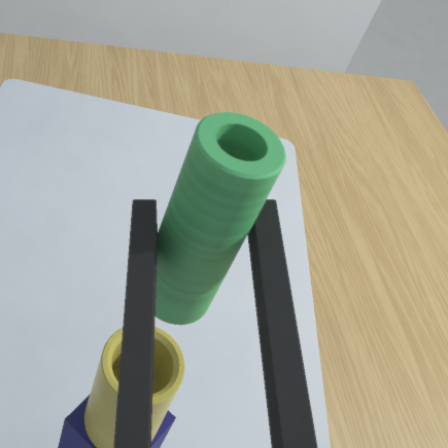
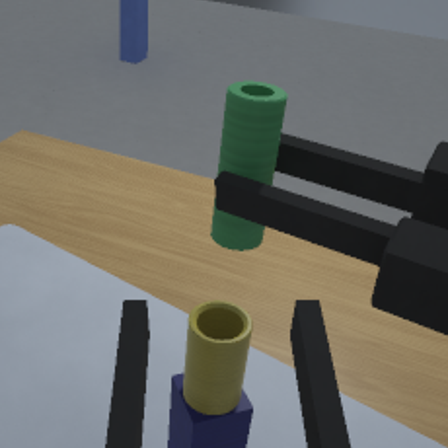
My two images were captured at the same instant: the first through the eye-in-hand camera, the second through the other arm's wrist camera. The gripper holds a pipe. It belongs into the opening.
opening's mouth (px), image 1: [143, 361]
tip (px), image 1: [175, 291]
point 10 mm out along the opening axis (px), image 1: [150, 345]
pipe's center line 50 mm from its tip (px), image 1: [235, 155]
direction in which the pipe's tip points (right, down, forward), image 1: [-0.25, 0.71, 0.66]
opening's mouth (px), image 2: [220, 320]
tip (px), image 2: [236, 236]
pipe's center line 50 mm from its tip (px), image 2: [255, 102]
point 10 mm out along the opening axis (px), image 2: [222, 302]
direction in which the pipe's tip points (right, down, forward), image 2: [-0.08, 0.82, 0.57]
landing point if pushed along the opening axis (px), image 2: [225, 322]
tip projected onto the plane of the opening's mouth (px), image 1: [144, 368]
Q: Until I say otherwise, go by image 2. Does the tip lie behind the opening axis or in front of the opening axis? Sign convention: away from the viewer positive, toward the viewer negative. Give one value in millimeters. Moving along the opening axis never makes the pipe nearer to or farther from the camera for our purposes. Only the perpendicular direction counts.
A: -0.6
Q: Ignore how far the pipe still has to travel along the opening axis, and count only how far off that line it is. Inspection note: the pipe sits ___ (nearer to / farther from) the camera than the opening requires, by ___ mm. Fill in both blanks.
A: Nearer to, 0.6 mm
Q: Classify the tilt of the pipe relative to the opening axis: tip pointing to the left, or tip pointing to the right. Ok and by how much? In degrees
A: left, 0.6°
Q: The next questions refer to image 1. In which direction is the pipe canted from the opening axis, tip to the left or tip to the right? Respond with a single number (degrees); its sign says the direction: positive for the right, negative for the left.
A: -1.3
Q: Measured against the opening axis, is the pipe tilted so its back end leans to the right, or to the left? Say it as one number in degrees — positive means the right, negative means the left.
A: 1.3
